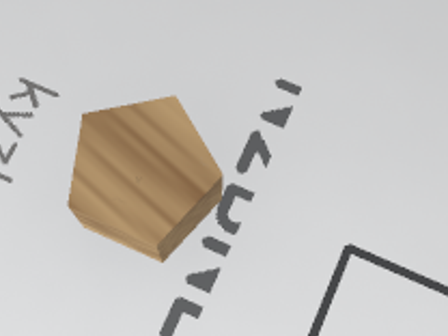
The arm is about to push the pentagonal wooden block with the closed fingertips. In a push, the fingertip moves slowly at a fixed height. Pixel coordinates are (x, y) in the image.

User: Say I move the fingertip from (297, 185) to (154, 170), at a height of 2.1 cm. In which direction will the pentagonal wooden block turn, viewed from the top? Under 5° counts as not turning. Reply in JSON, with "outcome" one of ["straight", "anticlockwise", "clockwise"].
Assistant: {"outcome": "straight"}
